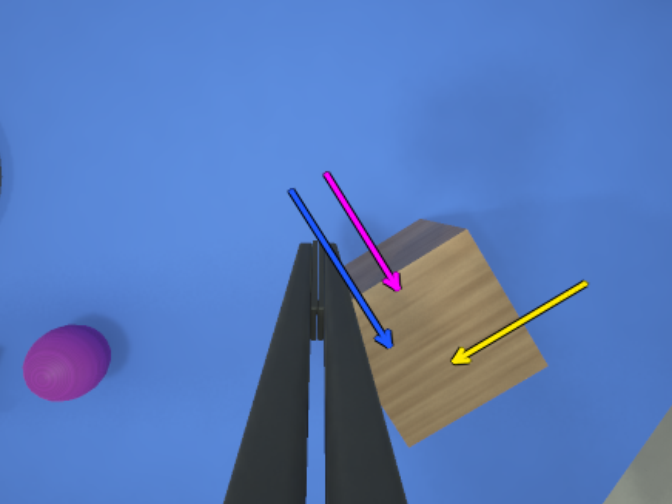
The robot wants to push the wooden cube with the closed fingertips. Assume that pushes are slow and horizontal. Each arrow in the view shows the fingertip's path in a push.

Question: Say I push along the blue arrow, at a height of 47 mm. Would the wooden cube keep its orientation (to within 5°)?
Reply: No.
